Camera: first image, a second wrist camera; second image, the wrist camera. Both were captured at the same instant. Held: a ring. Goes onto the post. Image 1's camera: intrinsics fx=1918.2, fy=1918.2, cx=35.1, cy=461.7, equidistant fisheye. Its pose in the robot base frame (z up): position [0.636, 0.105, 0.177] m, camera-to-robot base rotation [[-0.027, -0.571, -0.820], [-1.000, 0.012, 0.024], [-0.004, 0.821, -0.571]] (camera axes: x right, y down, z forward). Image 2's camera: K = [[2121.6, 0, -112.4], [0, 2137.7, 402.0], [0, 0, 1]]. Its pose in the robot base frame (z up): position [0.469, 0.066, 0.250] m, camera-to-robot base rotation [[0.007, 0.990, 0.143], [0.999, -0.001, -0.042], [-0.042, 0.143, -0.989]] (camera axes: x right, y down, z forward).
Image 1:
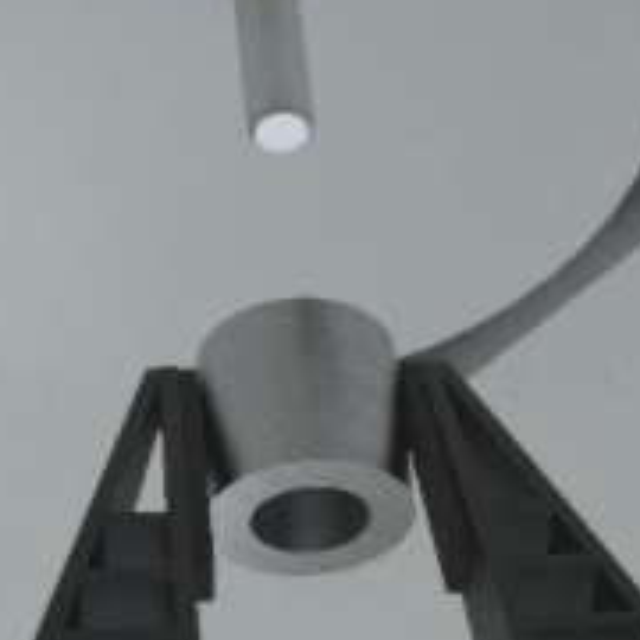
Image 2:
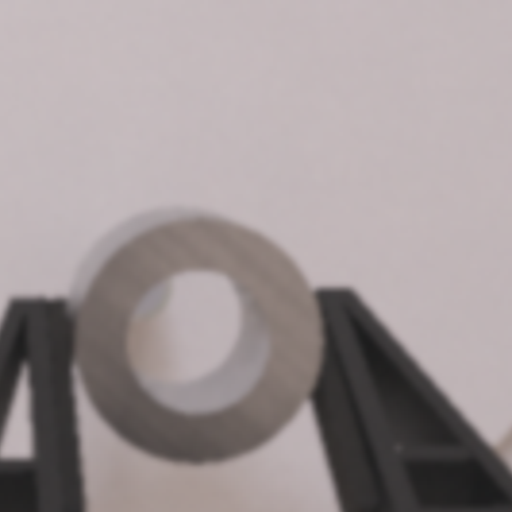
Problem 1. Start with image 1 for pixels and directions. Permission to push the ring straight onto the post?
Yes. It's lined up and straight, so guide it straight on.
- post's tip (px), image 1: (281, 132)
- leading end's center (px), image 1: (295, 359)
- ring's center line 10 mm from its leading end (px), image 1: (303, 443)
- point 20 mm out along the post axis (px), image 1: (297, 273)
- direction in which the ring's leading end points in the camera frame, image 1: [0.00, -0.82, 0.57]
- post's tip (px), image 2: (138, 286)
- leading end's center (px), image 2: (176, 318)
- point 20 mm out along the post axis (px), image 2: (154, 305)
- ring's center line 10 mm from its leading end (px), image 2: (187, 330)
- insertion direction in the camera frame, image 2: [0.04, -0.14, 0.99]
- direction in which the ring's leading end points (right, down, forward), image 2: [0.04, -0.14, 0.99]
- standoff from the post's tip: 31.0 mm
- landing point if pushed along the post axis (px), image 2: (148, 286)
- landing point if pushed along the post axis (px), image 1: (271, 132)
